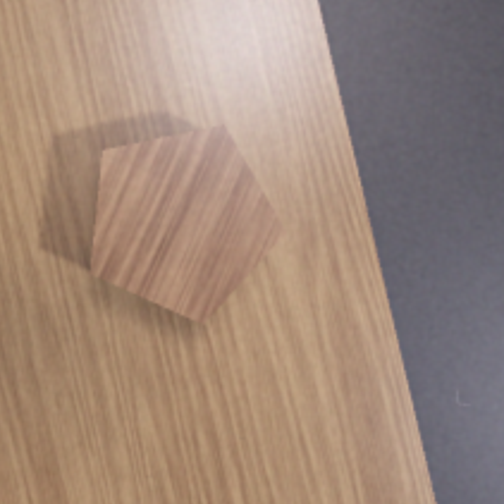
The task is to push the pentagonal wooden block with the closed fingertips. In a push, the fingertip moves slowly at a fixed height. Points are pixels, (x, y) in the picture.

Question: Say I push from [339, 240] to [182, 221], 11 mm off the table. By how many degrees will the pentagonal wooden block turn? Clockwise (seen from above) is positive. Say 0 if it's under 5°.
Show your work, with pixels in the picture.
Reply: In the picture, it goes mostly left.
The center of mass is at [180, 222].
The push's line passes through the center of mass.
Pushing left, through the center of mass, slides it with almost no turn.
Answer: 0
